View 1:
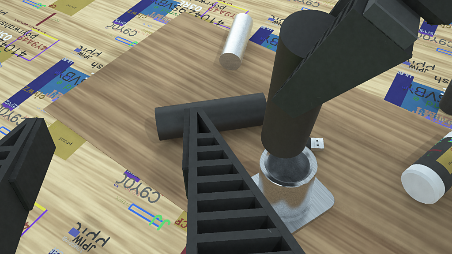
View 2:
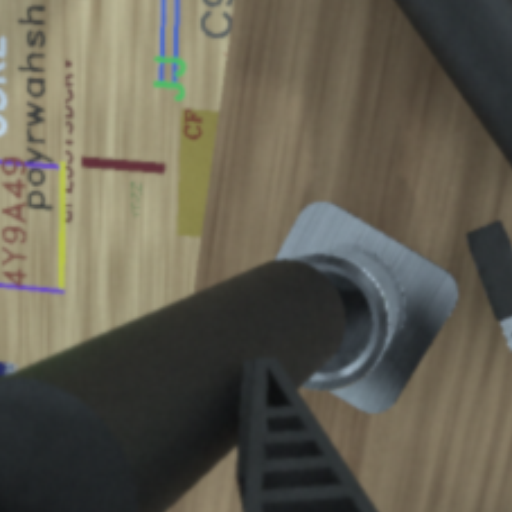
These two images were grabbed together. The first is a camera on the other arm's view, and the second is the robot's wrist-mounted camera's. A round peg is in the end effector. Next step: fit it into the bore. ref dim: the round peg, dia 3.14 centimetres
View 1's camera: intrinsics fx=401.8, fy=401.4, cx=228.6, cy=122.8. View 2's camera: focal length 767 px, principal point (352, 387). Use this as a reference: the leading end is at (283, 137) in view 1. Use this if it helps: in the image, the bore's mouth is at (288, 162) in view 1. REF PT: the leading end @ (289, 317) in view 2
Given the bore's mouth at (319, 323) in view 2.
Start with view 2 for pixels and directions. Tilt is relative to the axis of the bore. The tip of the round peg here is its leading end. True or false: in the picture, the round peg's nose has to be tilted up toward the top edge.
False
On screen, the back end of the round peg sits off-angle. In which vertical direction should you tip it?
Up
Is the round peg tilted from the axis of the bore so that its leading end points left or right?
Right
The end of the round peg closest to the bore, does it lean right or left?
It leans right.
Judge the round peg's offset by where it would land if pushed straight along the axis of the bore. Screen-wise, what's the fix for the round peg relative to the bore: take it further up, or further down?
Take it further down on the screen.
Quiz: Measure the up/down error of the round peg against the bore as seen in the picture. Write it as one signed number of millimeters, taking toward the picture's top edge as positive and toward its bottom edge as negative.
+5.0 mm
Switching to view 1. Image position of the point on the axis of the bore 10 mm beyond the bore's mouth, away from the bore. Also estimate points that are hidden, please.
(289, 154)
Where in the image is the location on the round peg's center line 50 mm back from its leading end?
(295, 97)
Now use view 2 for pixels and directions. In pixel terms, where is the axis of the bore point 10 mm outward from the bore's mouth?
(314, 327)
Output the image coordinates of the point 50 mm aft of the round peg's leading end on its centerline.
(204, 373)
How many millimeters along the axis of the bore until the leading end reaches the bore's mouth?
30.1 mm
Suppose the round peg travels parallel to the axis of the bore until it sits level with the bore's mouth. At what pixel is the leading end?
(309, 306)
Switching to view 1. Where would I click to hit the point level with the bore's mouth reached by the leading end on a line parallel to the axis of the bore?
(280, 163)
